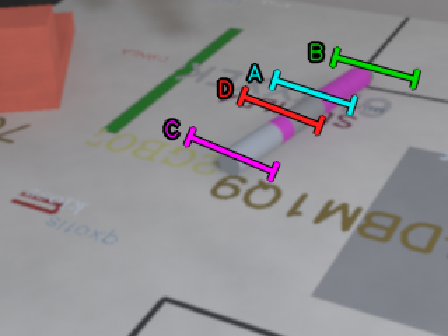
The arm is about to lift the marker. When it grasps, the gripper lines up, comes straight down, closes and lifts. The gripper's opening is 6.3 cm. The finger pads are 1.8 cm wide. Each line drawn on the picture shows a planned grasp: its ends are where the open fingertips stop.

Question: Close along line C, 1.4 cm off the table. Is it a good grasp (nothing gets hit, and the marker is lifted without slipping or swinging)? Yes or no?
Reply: No
